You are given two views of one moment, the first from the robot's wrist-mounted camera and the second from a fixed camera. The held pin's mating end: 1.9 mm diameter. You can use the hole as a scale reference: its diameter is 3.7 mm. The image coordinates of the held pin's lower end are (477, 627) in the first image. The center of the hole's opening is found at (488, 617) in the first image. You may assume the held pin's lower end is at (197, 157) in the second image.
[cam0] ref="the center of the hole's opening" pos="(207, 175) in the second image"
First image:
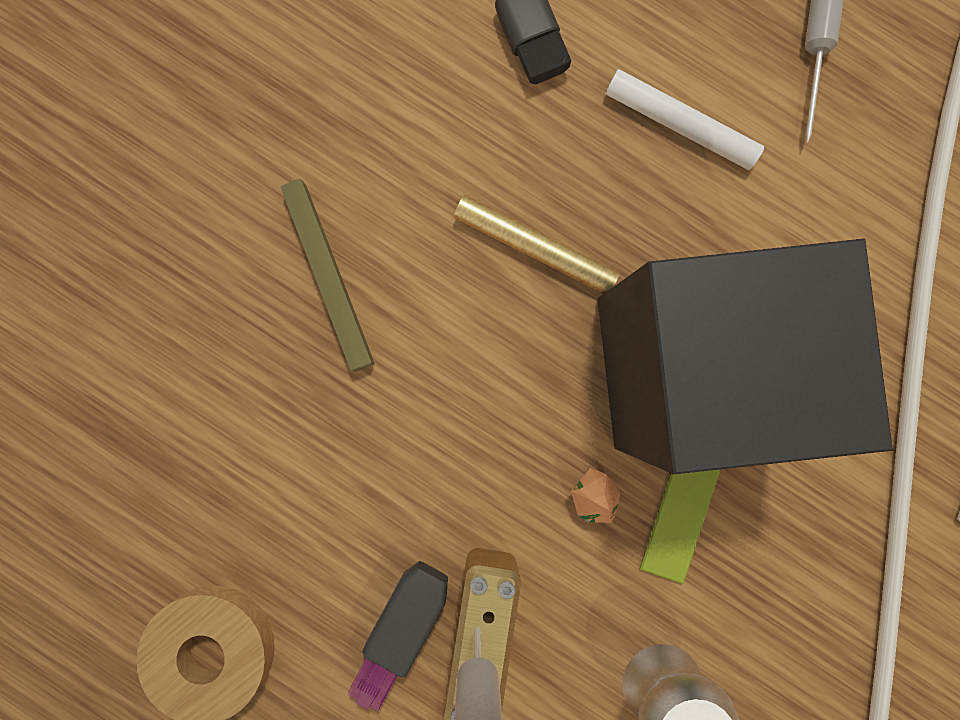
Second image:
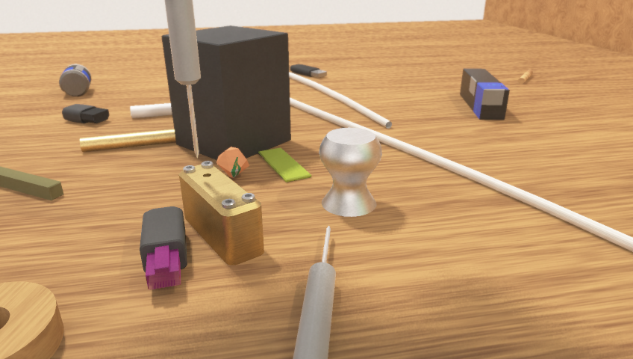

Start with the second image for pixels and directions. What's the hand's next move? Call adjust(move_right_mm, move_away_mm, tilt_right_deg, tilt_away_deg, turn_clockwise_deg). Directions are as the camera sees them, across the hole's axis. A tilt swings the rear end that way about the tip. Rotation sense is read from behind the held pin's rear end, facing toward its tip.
adjust(3.3, 1.5, 0, 0, 0)
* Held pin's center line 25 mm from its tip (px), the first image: (477, 661)
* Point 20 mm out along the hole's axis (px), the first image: (490, 642)
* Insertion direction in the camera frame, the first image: [0.00, 0.04, 1.00]
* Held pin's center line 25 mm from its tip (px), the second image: (190, 102)
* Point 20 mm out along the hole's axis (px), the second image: (202, 133)
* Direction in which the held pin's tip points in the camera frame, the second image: [0.00, 0.90, 0.43]
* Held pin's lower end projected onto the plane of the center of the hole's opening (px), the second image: (199, 177)
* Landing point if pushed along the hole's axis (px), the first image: (477, 616)
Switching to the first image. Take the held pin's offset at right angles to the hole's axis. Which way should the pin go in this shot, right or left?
It should go right.
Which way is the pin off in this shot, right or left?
It's off to the left.
